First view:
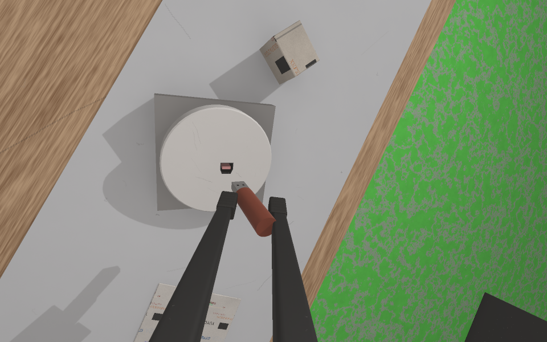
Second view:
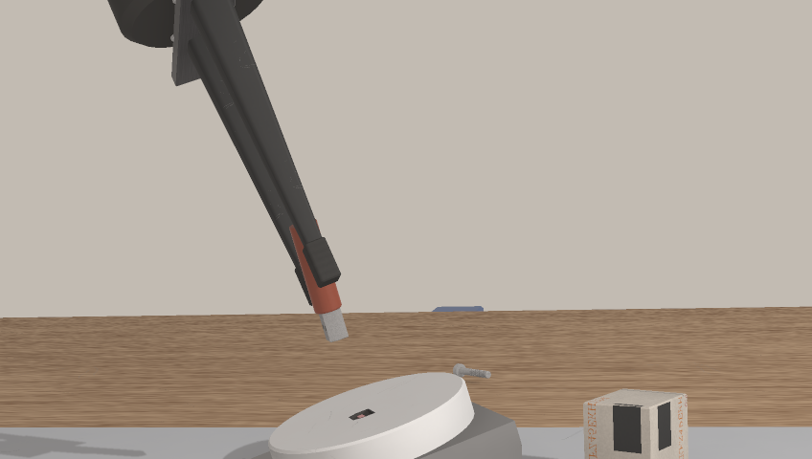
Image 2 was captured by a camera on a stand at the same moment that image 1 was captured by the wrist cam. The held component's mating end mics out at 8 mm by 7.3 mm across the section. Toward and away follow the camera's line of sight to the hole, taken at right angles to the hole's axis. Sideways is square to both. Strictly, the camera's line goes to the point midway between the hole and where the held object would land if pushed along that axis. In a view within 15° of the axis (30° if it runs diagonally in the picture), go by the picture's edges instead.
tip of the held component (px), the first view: (237, 186)
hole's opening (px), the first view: (226, 168)
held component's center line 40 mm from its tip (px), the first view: (261, 219)
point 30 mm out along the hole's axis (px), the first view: (236, 185)
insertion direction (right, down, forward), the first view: [-0.37, -0.37, 0.85]
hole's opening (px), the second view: (361, 414)
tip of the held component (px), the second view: (337, 338)
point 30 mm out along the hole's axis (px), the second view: (338, 342)
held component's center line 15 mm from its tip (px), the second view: (326, 302)
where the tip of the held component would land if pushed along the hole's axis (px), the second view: (361, 414)
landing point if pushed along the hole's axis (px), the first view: (226, 168)

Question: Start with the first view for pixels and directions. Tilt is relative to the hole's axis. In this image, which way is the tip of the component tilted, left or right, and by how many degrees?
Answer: Left, 3 degrees

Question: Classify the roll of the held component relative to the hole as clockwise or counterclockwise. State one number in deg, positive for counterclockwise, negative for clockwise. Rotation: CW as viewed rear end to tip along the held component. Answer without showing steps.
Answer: 0

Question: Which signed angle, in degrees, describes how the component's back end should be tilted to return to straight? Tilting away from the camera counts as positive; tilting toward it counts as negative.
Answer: -2°

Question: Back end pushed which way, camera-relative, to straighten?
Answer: Toward the camera.
